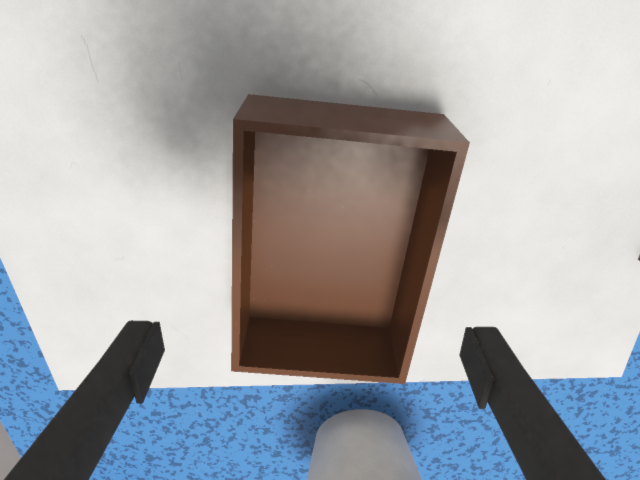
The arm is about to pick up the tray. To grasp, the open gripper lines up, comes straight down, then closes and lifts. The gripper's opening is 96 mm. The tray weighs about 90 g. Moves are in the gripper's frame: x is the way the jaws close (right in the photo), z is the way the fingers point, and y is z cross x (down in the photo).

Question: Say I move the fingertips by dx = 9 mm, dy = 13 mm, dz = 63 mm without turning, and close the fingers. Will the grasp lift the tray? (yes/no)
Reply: yes

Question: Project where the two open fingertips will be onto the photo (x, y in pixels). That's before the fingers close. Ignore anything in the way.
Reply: (227, 263) and (439, 267)

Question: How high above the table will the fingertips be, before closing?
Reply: 36 mm

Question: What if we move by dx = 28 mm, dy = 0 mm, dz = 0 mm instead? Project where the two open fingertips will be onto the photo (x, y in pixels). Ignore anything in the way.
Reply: (249, 337) and (547, 342)

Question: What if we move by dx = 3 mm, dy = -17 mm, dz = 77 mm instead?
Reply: (214, 190) and (429, 194)

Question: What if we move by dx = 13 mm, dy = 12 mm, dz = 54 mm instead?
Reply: (233, 272) and (453, 277)

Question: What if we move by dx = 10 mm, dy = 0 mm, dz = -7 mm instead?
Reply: (190, 351) and (501, 356)

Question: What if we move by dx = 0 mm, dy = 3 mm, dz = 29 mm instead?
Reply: (186, 289) and (440, 294)

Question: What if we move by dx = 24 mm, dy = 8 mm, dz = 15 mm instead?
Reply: (245, 324) and (512, 328)

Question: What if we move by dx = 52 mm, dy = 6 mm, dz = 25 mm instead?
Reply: (325, 305) and (580, 309)
